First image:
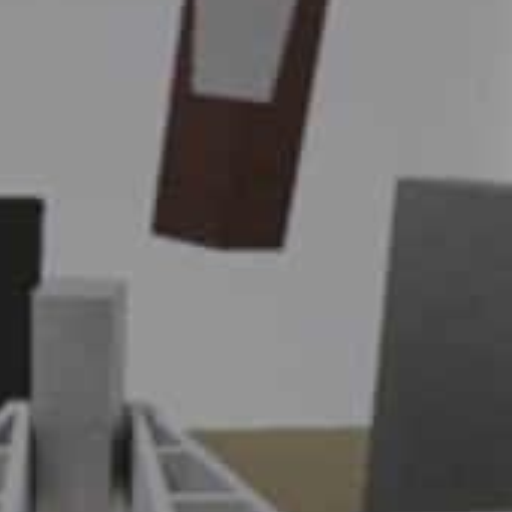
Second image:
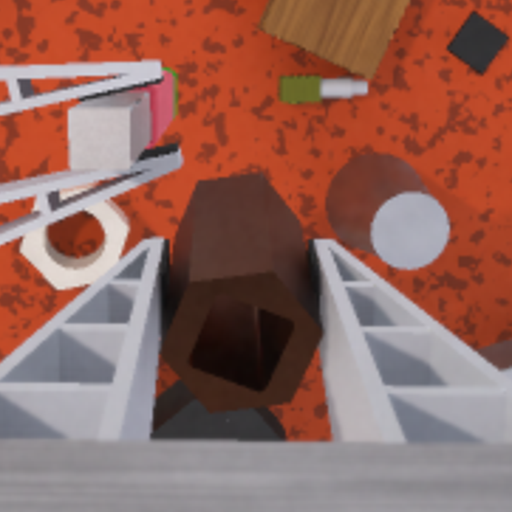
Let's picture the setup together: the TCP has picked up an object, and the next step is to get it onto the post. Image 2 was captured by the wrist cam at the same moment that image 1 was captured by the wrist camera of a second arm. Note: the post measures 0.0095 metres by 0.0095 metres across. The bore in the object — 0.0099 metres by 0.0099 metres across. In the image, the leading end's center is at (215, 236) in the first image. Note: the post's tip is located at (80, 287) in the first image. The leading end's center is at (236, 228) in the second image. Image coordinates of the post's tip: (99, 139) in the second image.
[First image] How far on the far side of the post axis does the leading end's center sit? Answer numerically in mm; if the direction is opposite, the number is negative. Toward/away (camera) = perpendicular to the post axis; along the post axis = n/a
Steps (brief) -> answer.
Leading end at (215, 236), post at (80, 287)
Gap along the axis ≈ 2.4 mm
Pushed straight on, it lands at (214, 255)
Its miss has a component of 33.7 px to the far side
Scale that way ≈ 1.79 px/mm
Offset = 33.7 / 1.79 = 18.8 mm
So: 18.8
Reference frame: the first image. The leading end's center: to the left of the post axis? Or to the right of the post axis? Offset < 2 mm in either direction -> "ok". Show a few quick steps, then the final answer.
Leading end at (215, 236), post at (80, 287)
Gap along the axis ≈ 2.4 mm
Pushed straight on, it lands at (214, 255)
Its miss has a component of 133.0 px right
Scale that way ≈ 8.17 px/mm
Offset = 133.0 / 8.17 = 16.3 mm
So: right
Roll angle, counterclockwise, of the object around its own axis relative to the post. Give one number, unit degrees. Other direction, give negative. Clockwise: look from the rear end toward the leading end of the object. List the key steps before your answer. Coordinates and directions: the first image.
Across its leading end, its midline runs from (155, 222) to (279, 251)
Matched to the post, that would run from (146, 225) to (286, 247)
So it's rolled about 22° clockwise
So: -22
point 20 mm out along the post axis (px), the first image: (81, 109)
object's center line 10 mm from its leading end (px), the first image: (228, 158)
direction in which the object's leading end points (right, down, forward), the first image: [-0.11, 0.93, 0.36]
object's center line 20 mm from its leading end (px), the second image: (238, 271)
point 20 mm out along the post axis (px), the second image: (81, 155)
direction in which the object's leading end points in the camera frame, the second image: [0.02, -0.34, 0.94]
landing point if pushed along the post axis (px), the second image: (237, 225)
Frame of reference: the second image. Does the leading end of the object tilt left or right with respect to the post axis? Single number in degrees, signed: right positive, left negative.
-1
